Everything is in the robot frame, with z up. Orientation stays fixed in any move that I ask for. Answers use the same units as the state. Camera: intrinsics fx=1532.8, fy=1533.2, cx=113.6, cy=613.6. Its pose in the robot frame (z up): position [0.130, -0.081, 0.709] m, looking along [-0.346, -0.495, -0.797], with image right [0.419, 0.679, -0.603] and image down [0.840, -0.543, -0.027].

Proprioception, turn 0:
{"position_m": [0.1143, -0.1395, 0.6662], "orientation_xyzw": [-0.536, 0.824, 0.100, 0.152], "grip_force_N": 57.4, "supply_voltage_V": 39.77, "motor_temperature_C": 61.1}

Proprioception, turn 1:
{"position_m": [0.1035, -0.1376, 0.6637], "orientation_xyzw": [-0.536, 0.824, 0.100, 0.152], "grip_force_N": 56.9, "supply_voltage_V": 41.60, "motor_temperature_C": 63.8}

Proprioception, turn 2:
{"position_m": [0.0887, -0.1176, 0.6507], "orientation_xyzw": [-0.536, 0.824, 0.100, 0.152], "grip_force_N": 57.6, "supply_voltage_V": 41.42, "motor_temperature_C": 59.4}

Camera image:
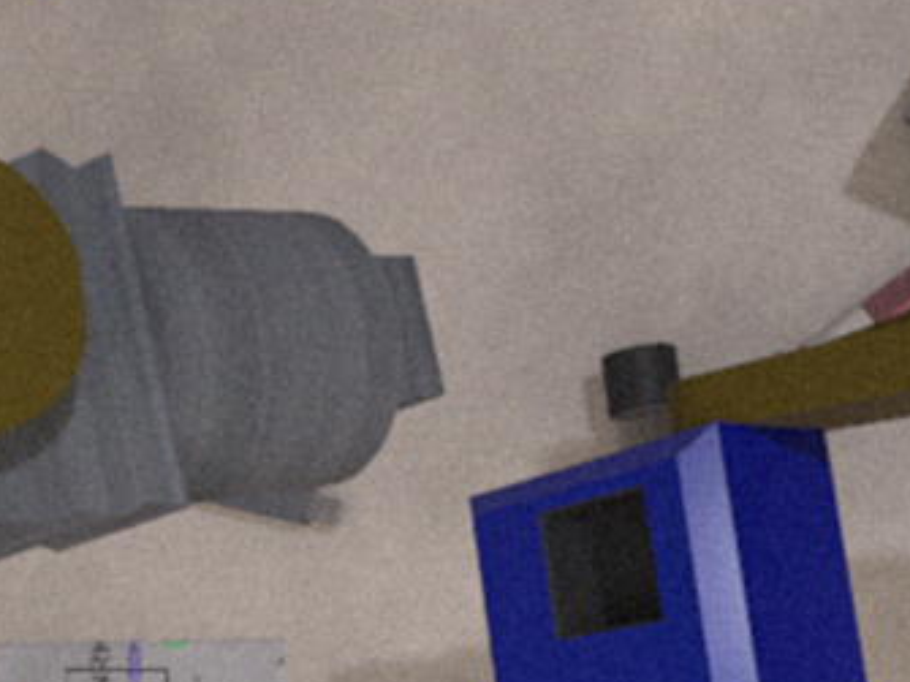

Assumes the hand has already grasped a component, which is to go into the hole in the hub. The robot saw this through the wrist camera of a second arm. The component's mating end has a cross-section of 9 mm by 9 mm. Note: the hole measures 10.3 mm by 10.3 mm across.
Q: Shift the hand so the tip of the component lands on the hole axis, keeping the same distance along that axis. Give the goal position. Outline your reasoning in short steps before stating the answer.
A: Now at [0.0887, -0.1176, 0.6507]
Move by [0.0079, -0.0142, -0.0038]
x: 0.0887 + 0.0079 = 0.0966
y: -0.1176 - 0.0142 = -0.1318
z: 0.6507 - 0.0038 = 0.6469
=> [0.0966, -0.1318, 0.6469]
